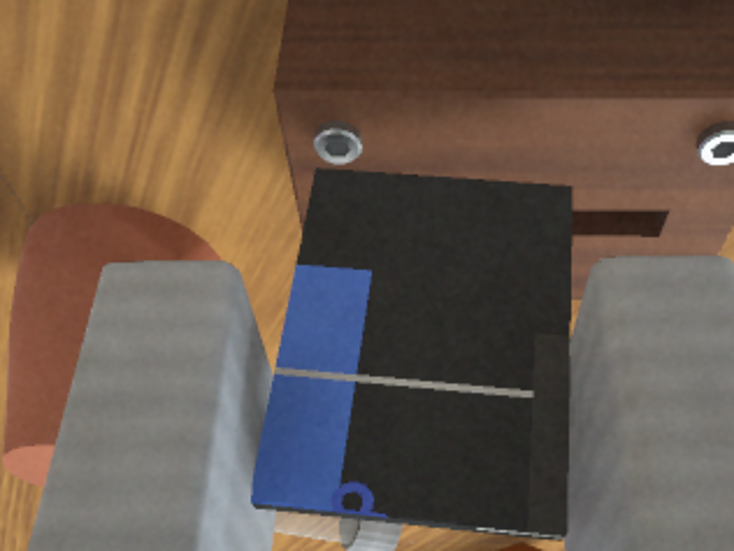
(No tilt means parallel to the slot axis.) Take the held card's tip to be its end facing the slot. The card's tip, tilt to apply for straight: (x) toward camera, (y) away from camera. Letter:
y
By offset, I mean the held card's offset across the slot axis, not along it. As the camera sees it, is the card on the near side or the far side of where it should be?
the near side
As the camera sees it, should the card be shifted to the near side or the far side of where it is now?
the far side
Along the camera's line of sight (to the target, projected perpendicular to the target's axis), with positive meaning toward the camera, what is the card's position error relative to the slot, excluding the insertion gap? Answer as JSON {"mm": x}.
{"mm": 12}
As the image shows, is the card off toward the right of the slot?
No
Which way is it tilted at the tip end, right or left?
right
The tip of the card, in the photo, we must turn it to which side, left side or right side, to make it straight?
left
